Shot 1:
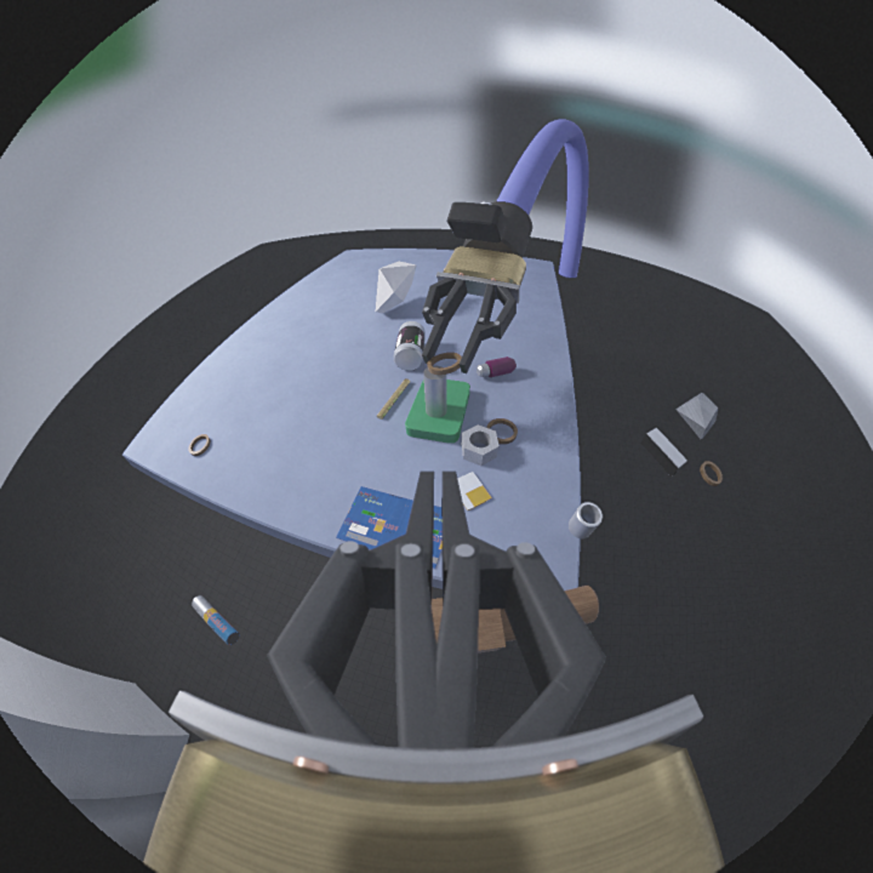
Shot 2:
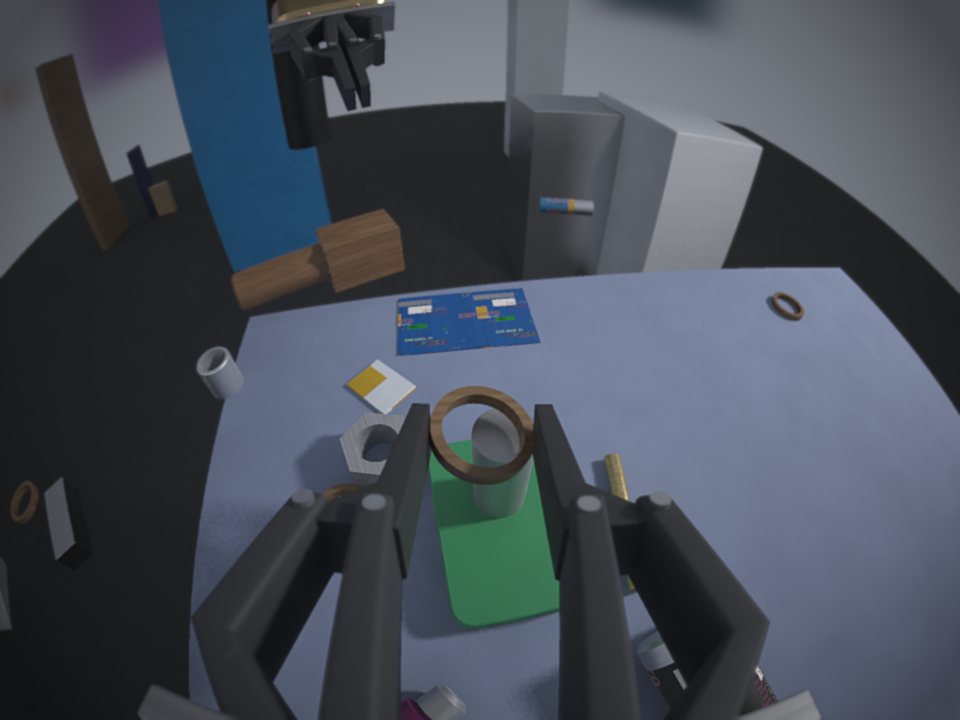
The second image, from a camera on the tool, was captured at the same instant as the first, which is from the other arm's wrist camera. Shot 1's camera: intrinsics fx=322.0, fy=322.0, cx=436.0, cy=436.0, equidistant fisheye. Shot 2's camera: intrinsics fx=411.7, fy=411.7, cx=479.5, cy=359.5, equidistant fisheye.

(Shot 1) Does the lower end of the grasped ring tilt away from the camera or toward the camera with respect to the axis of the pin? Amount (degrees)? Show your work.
If it were straight, the grasped ring would be seen about 54° from end-on
It's seen about 61° from end-on
Its top leans 61 - 54 = 7° away from the camera, so its lower end points toward the camera
=> 7 deg toward
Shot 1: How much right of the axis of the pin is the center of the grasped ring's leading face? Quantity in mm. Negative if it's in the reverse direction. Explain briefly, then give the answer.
Lower end at [445, 365], pin at [435, 372]
Gap along the axis ≈ 6.4 mm
Pushed straight on, it lands at [445, 371]
Its miss has a component of 10.4 px right
Scale that way ≈ 1.09 px/mm
Offset = 10.4 / 1.09 = 9.5 mm
=> 9.5
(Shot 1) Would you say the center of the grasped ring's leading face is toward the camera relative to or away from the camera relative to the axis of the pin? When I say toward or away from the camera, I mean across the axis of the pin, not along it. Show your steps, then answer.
Shot 1: lower end at [445, 365], pin at [435, 372]
Shot 2: lower end at [480, 437], pin at [505, 433]
Let g be the gap along the axis, d the offset away from shot 1's camera, and s the offset to the right in shot 1
s ≈ 9.6 mm
In shot 1 it looks 6.0 mm out along the axis: 0.8 g + 0.6 d - 0.01 s = 6.0
In shot 2 it looks -1.9 mm out along the axis: 0.54 g - 0.72 d - 0.43 s = -1.9
Solving: g = 6.4 mm, d = 1.7 mm
=> Away
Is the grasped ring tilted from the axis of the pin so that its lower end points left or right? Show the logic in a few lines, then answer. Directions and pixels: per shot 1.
Lower end at [445, 365]
10 mm back along its center line: [443, 356]
If it were straight, that would be at [445, 356]
The difference has a component of 2.3 px left
At about 1.12 px/mm, that's 2.3 / 1.12 = 2.1 mm
Its top leans asin(2.1 / 10) = 12° that way, so its lower end points right
=> Right
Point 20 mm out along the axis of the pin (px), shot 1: [434, 354]
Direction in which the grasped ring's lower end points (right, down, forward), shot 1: [0.23, 0.72, 0.65]
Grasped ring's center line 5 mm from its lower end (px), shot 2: [484, 429]
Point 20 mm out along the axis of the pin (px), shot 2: [508, 395]
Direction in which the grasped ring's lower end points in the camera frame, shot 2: [-0.23, 0.65, 0.72]
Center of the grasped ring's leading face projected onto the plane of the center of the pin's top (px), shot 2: [480, 448]
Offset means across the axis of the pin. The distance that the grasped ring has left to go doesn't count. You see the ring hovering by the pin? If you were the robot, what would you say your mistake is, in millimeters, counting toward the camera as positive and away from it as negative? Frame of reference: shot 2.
+5.9 mm
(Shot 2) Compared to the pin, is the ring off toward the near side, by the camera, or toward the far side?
Toward the near side, 5.9 mm.
